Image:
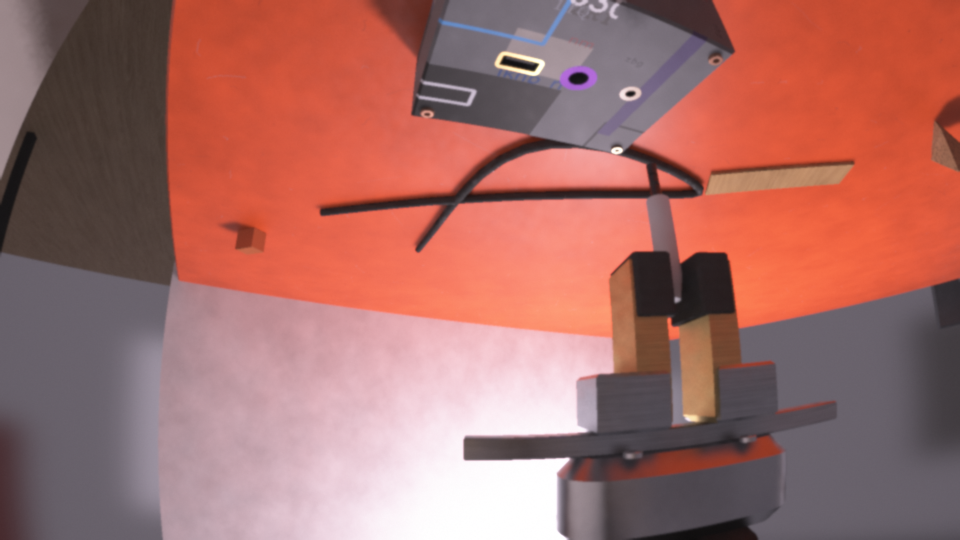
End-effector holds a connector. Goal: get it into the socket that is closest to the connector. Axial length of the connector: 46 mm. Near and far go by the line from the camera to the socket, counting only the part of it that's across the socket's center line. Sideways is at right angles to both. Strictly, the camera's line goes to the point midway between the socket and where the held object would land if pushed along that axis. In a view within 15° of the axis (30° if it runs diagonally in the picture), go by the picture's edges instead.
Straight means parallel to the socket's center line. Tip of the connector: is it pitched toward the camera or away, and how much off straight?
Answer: Away, 6.9°
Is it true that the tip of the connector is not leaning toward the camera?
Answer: Yes
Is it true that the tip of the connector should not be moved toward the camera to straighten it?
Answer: No
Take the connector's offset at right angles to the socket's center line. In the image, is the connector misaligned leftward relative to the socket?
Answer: No
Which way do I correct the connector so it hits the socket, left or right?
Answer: left
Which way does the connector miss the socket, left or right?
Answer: right
